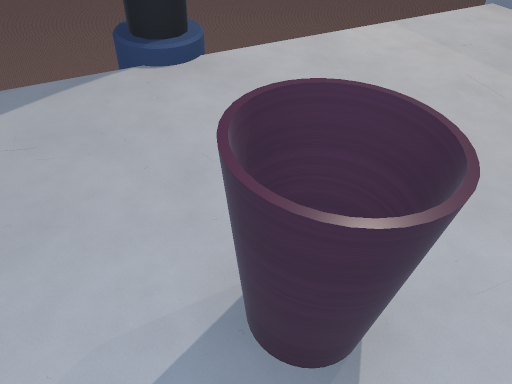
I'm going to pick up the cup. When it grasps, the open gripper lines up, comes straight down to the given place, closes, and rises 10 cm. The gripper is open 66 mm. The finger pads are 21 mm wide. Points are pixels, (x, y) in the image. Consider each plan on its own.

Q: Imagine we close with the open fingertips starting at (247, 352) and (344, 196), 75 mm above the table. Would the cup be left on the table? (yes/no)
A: no

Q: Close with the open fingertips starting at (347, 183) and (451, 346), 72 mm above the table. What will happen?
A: It's held firmly, and lifts cleanly.
